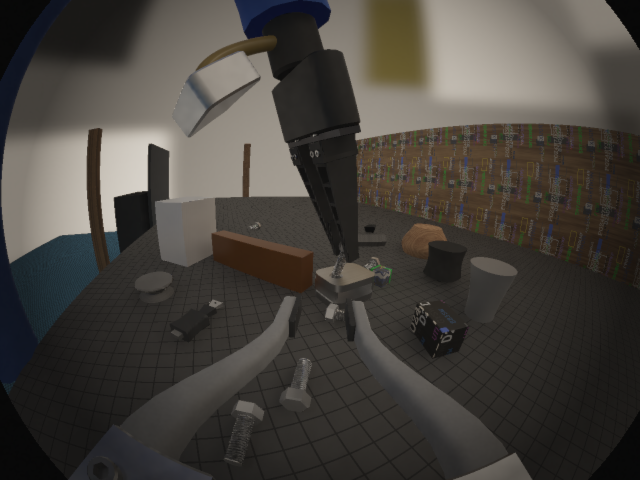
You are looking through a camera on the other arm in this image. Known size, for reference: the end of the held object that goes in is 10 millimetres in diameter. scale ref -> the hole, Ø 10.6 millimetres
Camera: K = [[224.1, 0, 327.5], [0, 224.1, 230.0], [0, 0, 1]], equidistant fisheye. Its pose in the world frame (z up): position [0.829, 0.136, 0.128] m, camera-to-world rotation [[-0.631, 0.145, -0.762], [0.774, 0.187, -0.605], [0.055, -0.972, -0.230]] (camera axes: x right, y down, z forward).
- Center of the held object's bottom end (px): (336, 273)
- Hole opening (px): (336, 275)
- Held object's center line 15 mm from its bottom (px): (341, 261)
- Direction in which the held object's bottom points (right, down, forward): [-0.33, 0.88, 0.34]
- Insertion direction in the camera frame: [-0.05, 0.97, 0.23]
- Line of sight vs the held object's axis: 61 degrees
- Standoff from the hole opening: 0.15 cm
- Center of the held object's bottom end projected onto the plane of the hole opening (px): (336, 274)

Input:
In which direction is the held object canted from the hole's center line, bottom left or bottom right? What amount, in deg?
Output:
16 degrees left

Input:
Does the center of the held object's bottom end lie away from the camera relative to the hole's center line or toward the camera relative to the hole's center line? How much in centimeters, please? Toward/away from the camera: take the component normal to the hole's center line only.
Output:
Can't tell exactly from this view: probably between 0.60 cm toward and 0.50 cm away. I'd look again from closer, or from another side.

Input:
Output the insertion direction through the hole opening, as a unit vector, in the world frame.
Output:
[0.00, 0.00, -1.00]

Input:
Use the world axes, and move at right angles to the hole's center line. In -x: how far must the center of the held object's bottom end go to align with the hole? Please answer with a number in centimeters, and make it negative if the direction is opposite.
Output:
-0.17

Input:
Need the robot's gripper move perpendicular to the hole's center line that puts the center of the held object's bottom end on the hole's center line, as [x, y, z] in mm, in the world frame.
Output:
[1.7, 1.4, 0.0]

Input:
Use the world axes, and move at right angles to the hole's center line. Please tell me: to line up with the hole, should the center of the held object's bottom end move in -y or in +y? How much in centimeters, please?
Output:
0.14 cm +y
